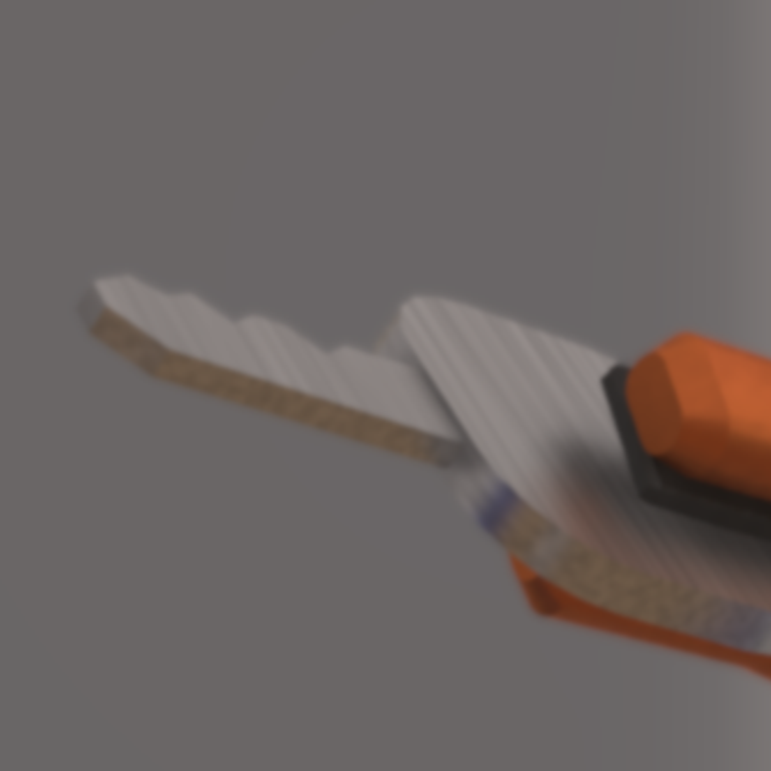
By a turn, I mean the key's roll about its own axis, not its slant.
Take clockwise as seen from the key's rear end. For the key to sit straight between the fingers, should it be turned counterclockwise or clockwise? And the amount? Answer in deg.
15° counterclockwise
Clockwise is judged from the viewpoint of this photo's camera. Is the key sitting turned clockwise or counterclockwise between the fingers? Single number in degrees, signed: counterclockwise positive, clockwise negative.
15
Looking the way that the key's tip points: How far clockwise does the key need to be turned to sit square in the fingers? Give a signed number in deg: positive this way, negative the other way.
-15
